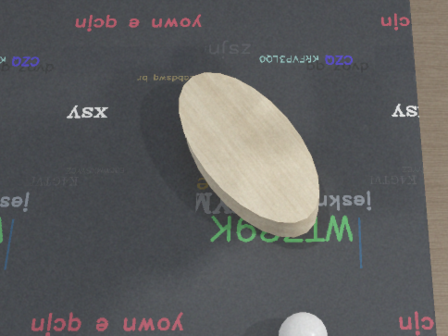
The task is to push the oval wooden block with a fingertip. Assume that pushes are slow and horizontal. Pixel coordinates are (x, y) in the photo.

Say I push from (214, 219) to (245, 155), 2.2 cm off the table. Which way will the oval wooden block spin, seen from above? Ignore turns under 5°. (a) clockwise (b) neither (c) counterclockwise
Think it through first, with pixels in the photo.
In the photo, it goes mostly up.
The center of mass is at (248, 153).
The push's line passes through the center of mass.
Pushing up, through the center of mass, slides it with almost no turn.
Answer: b
